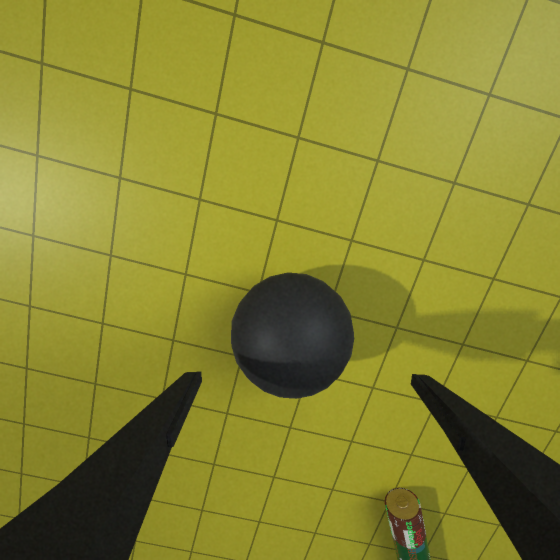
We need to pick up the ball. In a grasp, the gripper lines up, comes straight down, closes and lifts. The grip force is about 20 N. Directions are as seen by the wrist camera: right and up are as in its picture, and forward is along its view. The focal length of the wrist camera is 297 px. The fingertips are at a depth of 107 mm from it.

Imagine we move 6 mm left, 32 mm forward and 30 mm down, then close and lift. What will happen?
The fingers miss it, and close on air.

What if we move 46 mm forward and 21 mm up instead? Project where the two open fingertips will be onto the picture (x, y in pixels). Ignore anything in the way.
(225, 307) and (371, 308)

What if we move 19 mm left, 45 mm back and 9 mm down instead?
(55, 490) and (416, 494)
